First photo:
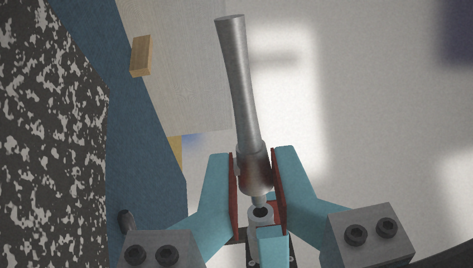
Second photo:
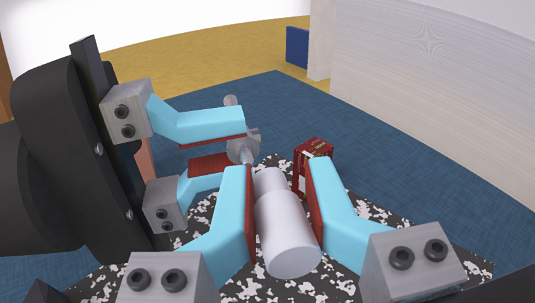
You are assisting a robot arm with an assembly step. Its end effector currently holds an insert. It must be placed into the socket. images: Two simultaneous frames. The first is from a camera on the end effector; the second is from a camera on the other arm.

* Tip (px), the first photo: (259, 204)
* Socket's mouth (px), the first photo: (260, 211)
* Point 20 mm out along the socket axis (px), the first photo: (257, 178)
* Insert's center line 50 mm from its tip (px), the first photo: (241, 87)
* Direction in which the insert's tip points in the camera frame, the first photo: [0.16, 0.83, 0.53]
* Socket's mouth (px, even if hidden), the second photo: (268, 181)
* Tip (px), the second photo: (247, 166)
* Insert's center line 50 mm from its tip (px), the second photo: (233, 114)
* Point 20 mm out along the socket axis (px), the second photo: (258, 150)
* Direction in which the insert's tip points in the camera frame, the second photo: [0.20, 0.49, -0.85]
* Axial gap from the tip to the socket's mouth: 10.9 mm
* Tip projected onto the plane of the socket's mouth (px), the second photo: (251, 185)
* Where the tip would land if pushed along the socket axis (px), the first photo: (261, 221)
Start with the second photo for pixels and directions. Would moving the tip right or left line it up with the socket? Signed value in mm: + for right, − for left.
5.7
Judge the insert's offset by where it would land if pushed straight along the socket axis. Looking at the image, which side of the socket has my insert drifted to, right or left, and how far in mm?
Left, 5.7 mm
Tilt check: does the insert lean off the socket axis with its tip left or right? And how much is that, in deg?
Right, 1°
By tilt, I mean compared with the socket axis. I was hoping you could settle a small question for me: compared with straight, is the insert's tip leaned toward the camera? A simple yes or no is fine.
Yes
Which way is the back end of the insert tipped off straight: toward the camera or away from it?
The back end is tipped away from the camera.
